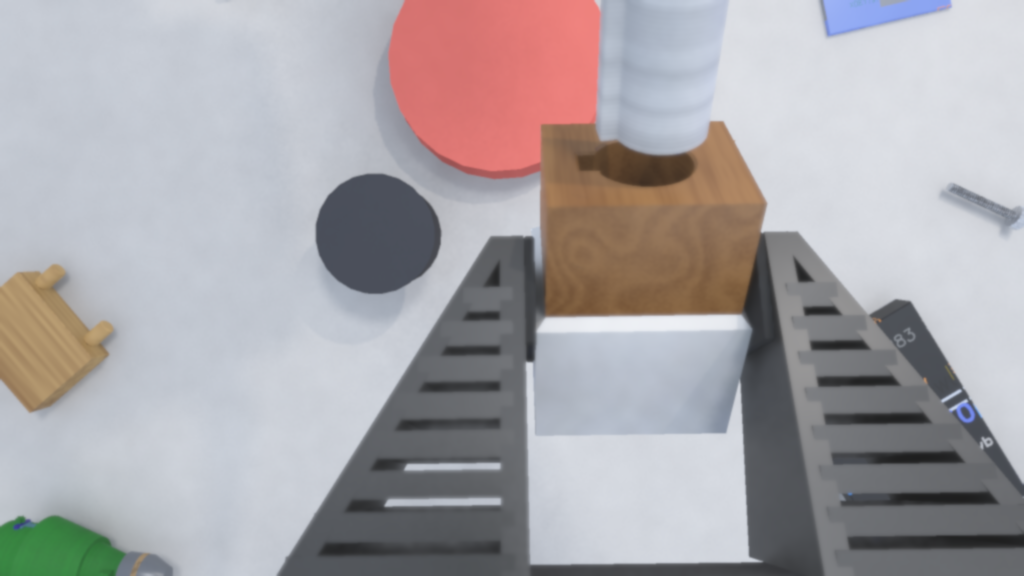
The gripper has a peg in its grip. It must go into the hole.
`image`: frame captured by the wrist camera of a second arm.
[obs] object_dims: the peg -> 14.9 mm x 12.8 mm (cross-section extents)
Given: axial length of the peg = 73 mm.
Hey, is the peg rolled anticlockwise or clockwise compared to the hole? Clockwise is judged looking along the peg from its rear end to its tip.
anticlockwise
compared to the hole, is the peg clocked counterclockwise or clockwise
counterclockwise
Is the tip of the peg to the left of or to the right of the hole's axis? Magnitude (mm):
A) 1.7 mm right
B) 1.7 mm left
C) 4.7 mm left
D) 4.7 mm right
A
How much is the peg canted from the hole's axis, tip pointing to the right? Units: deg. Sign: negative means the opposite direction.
0
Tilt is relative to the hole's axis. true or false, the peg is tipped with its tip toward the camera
false
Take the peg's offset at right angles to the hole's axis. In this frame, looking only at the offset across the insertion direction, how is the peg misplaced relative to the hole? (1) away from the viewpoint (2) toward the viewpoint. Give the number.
2
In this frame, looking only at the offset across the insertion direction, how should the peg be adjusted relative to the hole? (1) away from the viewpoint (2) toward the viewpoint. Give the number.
1
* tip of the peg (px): (659, 130)
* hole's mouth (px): (643, 160)
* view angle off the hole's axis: 62°
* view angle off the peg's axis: 59°
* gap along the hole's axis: 5.8 mm
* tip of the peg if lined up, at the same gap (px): (647, 122)
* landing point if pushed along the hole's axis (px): (654, 168)
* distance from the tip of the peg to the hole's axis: 2.9 mm
